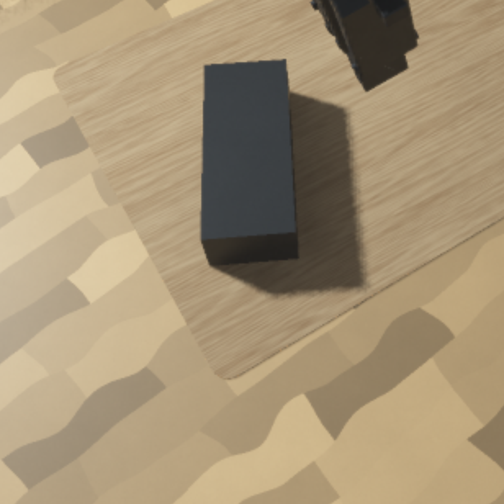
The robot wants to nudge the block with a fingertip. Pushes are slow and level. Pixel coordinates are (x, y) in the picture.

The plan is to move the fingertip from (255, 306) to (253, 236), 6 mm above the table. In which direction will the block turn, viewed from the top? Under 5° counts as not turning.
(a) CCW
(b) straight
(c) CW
b
